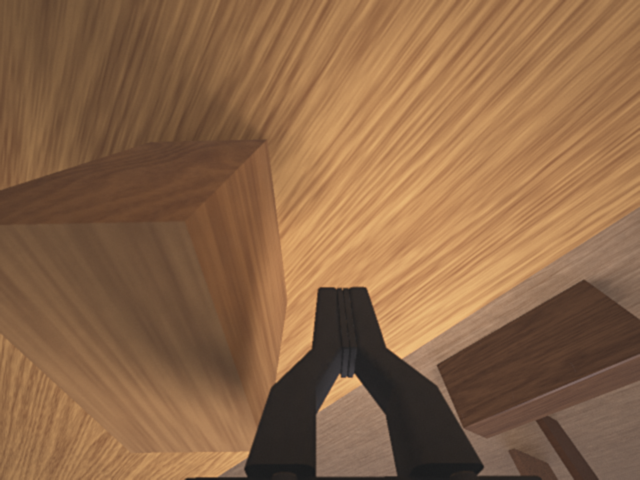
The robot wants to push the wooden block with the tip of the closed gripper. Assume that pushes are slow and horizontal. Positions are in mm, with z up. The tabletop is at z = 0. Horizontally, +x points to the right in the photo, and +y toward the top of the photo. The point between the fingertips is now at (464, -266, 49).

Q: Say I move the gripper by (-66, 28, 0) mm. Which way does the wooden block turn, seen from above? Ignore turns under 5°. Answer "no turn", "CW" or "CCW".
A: CCW
